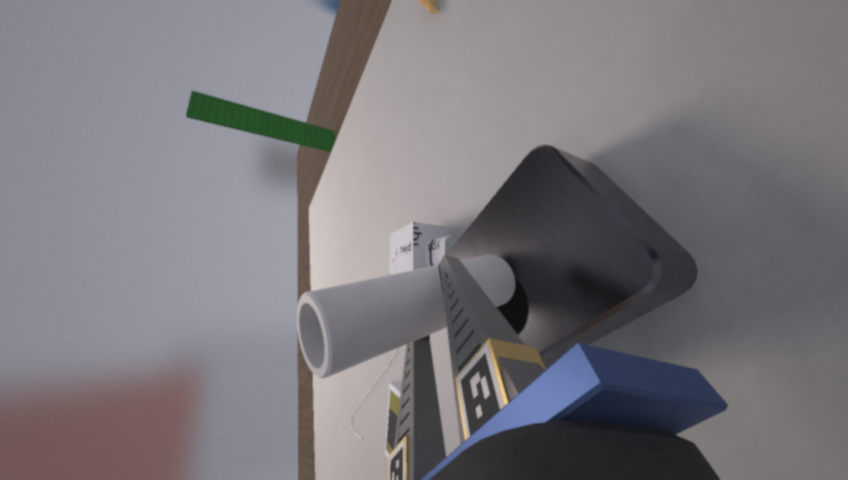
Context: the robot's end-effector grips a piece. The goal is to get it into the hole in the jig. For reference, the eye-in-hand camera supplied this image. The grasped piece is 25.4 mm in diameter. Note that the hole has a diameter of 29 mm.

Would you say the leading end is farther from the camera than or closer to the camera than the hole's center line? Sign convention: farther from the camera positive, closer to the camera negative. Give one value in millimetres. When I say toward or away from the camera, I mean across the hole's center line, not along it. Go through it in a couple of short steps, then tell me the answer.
Leading end at (492, 279), hole at (500, 304)
Gap along the axis ≈ 3.1 mm
Pushed straight in, it lands at (496, 279)
Its miss has a component of 2.9 px farther from the camera
Scale that way ≈ 1.51 px/mm
Offset = 2.9 / 1.51 = 1.9 mm
Answer: +1.9
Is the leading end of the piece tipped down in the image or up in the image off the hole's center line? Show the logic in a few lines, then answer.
Leading end at (492, 279)
50 mm back along its center line: (416, 303)
If it were straight, that would be at (404, 278)
The difference has a component of 24.8 px down in the image
At about 2.55 px/mm, that's 24.8 / 2.55 = 9.7 mm
Its tail end leans asin(9.7 / 50) = 11° that way, so its leading end points up in the image
Answer: up
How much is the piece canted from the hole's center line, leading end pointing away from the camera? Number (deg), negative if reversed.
+8
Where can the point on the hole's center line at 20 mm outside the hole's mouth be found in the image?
(470, 306)
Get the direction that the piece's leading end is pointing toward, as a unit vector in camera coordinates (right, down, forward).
[0.74, -0.09, 0.66]
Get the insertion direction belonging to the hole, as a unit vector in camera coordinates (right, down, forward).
[0.84, 0.08, 0.54]
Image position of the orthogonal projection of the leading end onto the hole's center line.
(496, 304)
